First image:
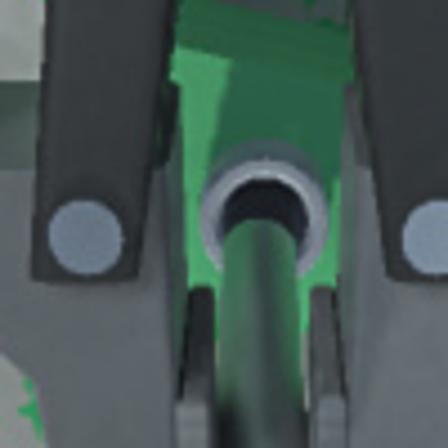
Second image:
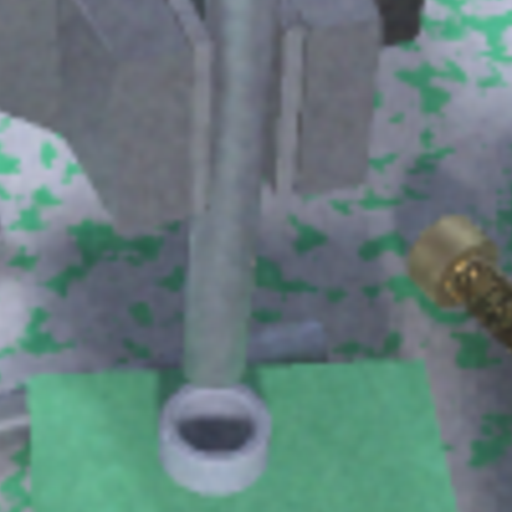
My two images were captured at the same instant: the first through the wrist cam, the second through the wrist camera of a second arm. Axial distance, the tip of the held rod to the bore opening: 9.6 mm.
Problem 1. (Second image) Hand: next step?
It's lined up and straight, so guide it straight in.

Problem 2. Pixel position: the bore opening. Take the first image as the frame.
(264, 223)

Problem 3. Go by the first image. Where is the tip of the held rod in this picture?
(258, 255)

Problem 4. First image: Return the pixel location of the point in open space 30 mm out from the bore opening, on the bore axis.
(265, 342)

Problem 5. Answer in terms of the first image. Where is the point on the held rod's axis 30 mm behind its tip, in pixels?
(261, 399)

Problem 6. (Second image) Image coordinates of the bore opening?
(215, 419)

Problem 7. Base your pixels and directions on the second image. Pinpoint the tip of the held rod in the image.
(213, 365)

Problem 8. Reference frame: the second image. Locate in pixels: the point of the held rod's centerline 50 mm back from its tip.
(239, 45)

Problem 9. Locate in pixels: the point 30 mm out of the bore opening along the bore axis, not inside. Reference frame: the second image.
(226, 243)

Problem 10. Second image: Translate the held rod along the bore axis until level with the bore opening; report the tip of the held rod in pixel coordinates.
(210, 419)

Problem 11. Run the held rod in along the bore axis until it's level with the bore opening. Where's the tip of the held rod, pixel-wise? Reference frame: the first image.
(258, 221)

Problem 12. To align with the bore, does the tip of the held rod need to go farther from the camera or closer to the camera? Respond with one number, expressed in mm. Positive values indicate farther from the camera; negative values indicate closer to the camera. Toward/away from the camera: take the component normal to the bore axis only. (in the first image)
0

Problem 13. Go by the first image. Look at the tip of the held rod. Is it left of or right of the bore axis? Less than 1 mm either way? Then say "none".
none

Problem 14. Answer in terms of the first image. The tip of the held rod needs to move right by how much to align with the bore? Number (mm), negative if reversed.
+1

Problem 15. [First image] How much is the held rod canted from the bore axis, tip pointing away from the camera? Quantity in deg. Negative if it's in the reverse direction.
-2

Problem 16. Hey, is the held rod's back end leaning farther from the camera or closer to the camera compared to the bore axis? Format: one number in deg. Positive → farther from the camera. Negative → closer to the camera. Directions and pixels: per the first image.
+2
